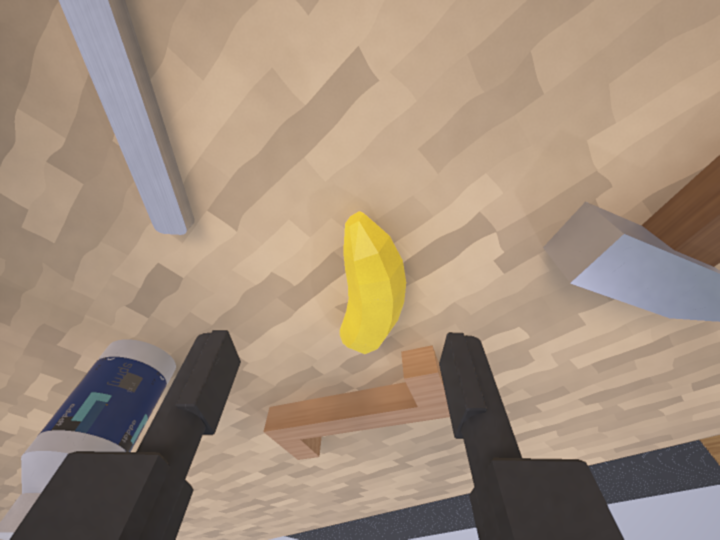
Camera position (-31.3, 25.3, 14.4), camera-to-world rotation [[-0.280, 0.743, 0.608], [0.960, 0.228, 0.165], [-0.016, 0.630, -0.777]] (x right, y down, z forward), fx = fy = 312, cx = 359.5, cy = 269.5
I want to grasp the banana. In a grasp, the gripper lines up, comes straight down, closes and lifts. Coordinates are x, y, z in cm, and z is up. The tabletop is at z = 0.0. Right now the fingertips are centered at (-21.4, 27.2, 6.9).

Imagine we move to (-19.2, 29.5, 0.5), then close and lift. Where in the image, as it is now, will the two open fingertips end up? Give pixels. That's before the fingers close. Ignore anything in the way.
(307, 289) and (440, 290)

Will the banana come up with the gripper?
Yes
